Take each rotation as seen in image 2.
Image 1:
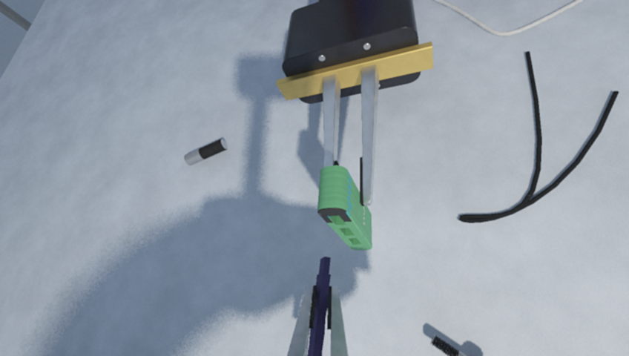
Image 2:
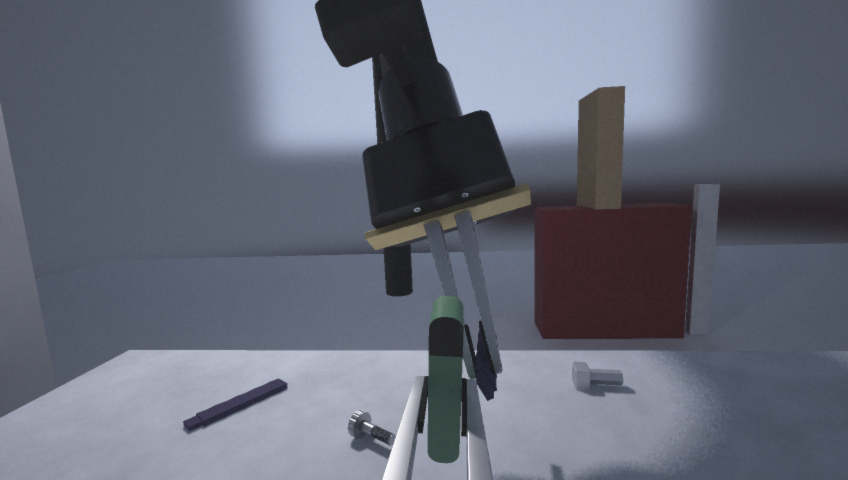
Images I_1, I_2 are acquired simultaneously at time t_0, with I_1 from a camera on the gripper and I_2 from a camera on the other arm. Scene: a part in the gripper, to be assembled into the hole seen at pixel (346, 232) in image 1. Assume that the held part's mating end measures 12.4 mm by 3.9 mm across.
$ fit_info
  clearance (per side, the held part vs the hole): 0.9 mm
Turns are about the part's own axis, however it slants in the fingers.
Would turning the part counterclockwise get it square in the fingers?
no

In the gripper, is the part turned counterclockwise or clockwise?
counterclockwise
